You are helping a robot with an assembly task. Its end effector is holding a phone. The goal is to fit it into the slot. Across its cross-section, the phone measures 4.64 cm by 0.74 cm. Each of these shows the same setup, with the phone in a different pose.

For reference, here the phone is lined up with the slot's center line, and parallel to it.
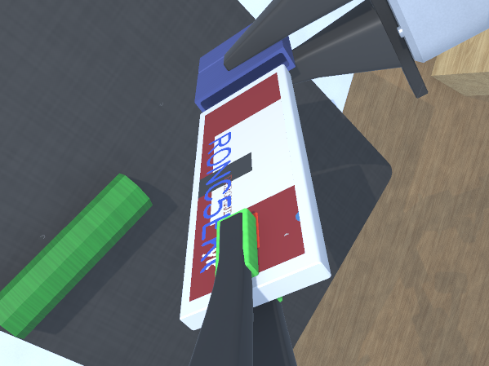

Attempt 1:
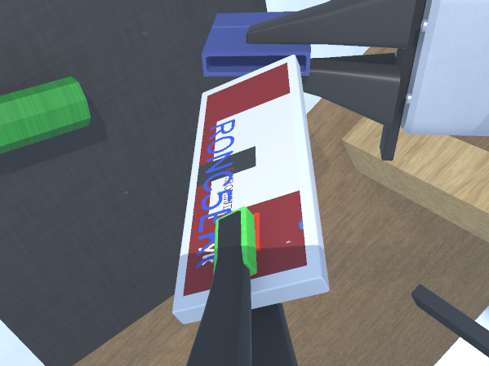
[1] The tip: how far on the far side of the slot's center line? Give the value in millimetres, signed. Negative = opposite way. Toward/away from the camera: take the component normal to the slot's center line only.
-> 2.8

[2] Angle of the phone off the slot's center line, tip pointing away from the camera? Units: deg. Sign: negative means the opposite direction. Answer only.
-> -3

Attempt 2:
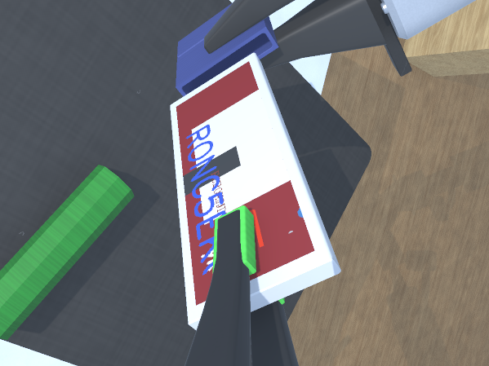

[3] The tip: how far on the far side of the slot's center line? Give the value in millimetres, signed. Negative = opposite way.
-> 3.2

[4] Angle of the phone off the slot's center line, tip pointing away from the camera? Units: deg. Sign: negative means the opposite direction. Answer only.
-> -2

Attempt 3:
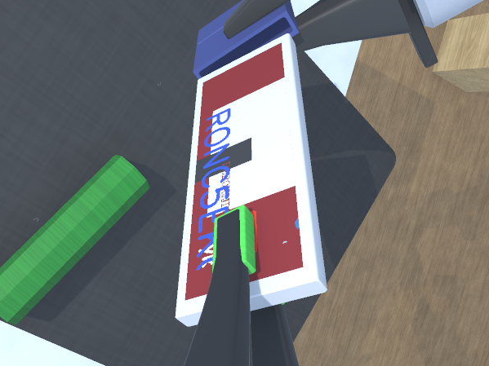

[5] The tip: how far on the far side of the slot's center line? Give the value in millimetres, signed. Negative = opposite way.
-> 0.0

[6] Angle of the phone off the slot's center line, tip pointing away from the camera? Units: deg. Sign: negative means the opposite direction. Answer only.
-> -9

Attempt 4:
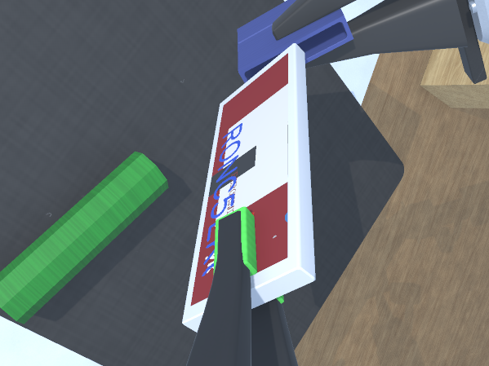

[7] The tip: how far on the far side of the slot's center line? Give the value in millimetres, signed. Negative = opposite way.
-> 6.7

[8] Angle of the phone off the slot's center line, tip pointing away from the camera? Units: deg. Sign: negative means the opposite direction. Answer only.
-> -4

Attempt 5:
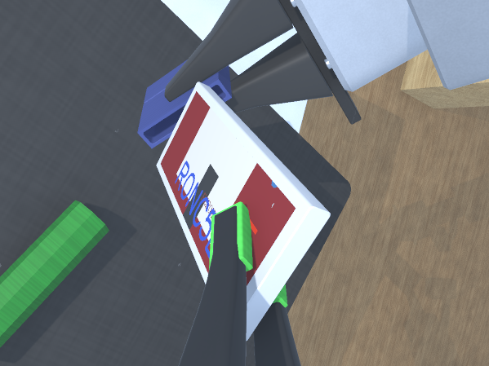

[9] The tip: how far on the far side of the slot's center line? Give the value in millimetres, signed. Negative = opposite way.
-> 0.0

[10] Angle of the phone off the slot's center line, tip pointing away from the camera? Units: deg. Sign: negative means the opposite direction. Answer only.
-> 10
